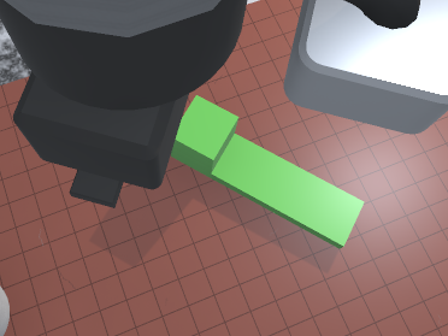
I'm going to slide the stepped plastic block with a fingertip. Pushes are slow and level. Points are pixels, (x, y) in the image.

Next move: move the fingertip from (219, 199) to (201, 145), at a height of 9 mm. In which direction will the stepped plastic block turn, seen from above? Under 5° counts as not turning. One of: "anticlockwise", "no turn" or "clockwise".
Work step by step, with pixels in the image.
In the image, it goes mostly up.
The center of mass is at (240, 161).
The push's line passes left of the center of mass.
Pushing up, left of the center of mass, turns it clockwise.
Answer: clockwise
